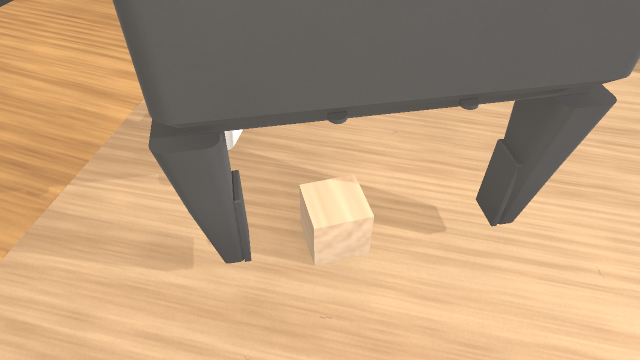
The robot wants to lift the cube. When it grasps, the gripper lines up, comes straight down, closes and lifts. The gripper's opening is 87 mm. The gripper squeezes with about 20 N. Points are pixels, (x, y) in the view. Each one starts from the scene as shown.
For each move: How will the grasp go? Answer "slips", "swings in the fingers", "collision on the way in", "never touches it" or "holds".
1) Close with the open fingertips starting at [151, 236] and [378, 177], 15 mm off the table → slips
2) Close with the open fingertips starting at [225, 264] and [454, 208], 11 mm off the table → holds
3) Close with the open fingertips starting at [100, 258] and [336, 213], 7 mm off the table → collision on the way in
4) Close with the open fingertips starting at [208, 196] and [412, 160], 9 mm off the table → never touches it
